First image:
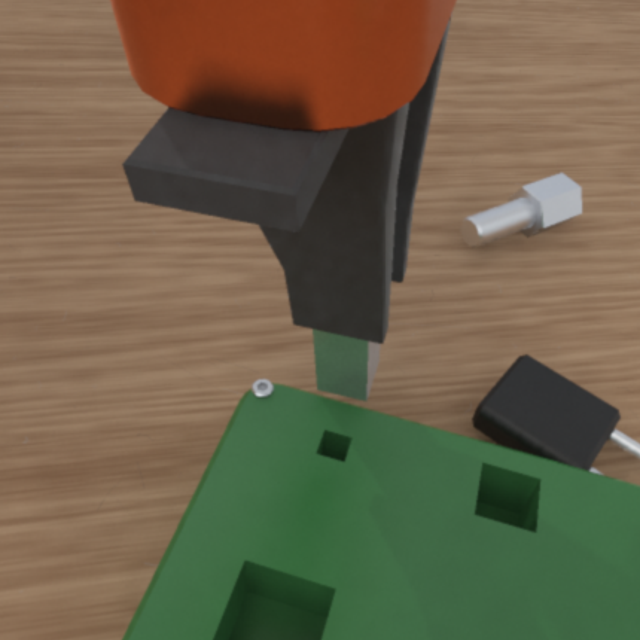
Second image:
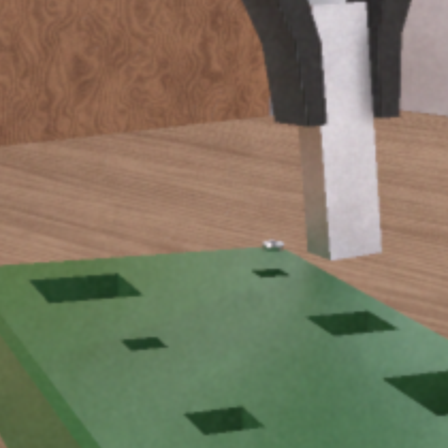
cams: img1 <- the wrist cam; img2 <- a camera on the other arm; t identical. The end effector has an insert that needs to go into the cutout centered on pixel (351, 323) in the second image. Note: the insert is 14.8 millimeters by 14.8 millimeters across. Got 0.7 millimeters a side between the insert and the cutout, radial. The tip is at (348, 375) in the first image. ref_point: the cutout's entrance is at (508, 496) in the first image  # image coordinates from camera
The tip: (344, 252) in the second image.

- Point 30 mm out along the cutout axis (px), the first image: (544, 435)
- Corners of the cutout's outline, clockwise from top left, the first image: (482, 462), (540, 479), (536, 533), (474, 514)
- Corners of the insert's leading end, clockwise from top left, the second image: (307, 252), (357, 244), (381, 252), (330, 260)
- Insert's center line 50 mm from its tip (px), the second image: (331, 62)
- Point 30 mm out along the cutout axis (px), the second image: (356, 191)
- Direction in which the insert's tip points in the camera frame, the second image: [0.07, 0.97, 0.22]
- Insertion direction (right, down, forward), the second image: [-0.03, 0.97, 0.25]
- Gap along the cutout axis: 3 mm
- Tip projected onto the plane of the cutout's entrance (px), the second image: (343, 264)
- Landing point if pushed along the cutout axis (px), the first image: (347, 382)
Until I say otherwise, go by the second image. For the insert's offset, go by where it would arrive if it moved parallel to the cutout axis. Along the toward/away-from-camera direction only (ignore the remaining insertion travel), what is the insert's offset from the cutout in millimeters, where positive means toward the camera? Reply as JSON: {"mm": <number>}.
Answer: {"mm": -56}
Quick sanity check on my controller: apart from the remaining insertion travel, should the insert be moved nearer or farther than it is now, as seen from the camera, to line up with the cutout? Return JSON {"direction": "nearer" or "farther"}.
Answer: {"direction": "nearer"}
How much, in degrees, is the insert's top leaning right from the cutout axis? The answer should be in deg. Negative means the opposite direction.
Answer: -5.9
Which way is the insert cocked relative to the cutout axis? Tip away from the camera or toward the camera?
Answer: Toward
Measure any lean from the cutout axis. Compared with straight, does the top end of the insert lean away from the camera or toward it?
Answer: away
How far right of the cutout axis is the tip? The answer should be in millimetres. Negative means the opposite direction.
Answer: -2
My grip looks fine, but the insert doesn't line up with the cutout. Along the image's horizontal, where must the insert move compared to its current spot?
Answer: To the right of it.
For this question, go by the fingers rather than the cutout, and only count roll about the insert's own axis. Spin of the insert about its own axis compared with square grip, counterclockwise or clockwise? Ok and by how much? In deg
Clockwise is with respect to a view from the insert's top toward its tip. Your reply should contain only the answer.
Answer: 0.0°
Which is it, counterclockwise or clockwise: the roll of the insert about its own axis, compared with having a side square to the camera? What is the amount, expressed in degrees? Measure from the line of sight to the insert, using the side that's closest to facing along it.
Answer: Counterclockwise, 24.6°
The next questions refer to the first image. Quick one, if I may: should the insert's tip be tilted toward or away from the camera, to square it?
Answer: Toward
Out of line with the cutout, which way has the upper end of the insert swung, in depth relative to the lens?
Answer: Toward the lens
